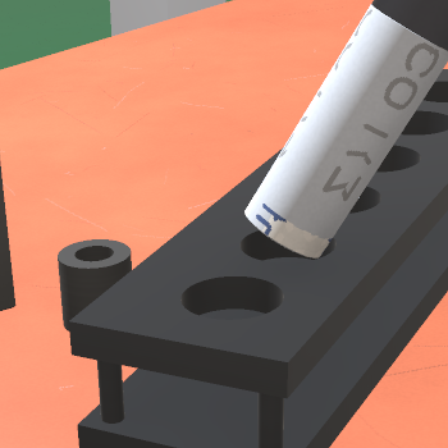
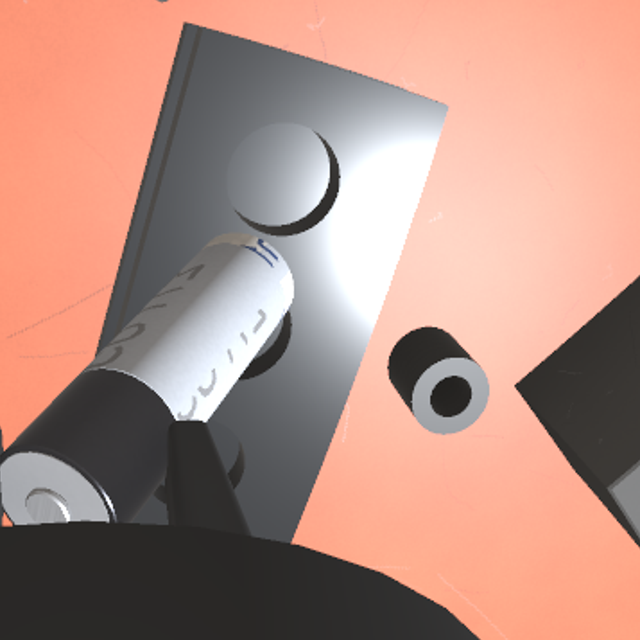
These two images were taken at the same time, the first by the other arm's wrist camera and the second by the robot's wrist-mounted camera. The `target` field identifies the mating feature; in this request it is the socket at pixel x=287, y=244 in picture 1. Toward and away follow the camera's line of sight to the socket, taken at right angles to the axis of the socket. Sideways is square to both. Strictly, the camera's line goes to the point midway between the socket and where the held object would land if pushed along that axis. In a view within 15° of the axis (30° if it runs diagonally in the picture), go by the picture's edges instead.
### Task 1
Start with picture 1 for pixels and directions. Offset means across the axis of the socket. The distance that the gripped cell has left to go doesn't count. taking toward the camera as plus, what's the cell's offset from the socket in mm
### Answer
+11.8 mm
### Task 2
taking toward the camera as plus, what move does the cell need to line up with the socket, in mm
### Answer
-11.8 mm
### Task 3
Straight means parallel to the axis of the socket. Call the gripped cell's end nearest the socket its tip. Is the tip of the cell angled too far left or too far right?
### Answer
Too far left
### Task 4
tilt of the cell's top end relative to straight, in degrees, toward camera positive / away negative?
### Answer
-7.5°
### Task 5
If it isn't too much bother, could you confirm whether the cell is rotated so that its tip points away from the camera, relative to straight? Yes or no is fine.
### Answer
No
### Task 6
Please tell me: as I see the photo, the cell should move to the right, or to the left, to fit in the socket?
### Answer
To the right
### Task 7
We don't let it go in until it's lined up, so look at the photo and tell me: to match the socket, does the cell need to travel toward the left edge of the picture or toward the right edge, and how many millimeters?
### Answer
Toward the right edge, 1.3 mm
